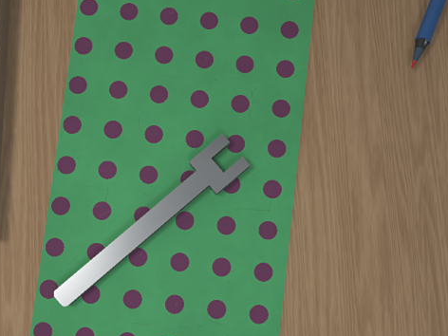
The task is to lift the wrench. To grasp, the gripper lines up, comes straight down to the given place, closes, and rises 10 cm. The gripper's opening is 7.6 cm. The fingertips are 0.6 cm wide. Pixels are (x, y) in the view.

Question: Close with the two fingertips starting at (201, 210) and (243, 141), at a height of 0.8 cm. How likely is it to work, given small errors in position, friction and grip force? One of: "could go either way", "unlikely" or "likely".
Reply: could go either way
